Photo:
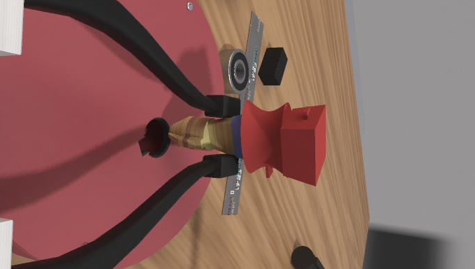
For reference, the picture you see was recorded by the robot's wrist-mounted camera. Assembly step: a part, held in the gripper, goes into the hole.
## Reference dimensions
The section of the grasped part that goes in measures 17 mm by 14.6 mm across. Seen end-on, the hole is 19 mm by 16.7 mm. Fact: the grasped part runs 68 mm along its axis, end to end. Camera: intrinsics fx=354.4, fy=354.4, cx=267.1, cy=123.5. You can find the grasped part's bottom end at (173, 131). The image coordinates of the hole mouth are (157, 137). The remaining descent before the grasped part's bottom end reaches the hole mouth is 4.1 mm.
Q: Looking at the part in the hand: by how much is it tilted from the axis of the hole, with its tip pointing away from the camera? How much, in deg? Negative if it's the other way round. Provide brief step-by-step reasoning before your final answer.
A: Tip at (173, 131)
50 mm back along its center line: (278, 140)
If it were straight, that would be at (274, 137)
The difference has a component of 4.8 px farther from the camera
At about 0.92 px/mm, that's 4.8 / 0.92 = 5.2 mm
Its rear end leans asin(5.2 / 50) = 6° that way, so its tip points closer to the camera
=> -6
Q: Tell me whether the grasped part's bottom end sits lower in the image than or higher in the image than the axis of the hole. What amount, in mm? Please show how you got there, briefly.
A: Tip at (173, 131), hole at (157, 137)
Gap along the axis ≈ 4.1 mm
Pushed straight in, it lands at (166, 130)
Its miss has a component of 7.5 px up in the image
Scale that way ≈ 2.2 px/mm
Offset = 7.5 / 2.2 = 3.4 mm
=> Higher, 3.4 mm
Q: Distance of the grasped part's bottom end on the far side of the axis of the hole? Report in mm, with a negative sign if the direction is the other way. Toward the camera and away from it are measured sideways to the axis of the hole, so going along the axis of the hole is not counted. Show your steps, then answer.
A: Tip at (173, 131), hole at (157, 137)
Gap along the axis ≈ 4.1 mm
Pushed straight in, it lands at (166, 130)
Its miss has a component of 7.7 px farther from the camera
Scale that way ≈ 1.48 px/mm
Offset = 7.7 / 1.48 = 5.2 mm
=> 5.2
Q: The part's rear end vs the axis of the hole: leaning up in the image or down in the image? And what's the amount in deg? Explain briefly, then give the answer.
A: Tip at (173, 131)
50 mm back along its center line: (278, 140)
If it were straight, that would be at (274, 137)
The difference has a component of 2.4 px down in the image
At about 2.46 px/mm, that's 2.4 / 2.46 = 1.0 mm
Its rear end leans asin(1.0 / 50) = 1° that way, so its tip points up in the image
=> Down, 1 deg
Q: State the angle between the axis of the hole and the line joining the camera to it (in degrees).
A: 49 deg
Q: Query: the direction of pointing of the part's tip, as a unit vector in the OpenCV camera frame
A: [-0.95, -0.07, 0.30]
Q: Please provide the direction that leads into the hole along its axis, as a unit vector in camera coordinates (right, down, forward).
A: [-0.92, -0.04, 0.40]
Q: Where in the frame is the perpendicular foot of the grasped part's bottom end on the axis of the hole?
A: (165, 138)
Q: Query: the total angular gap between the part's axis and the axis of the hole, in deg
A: 6 deg
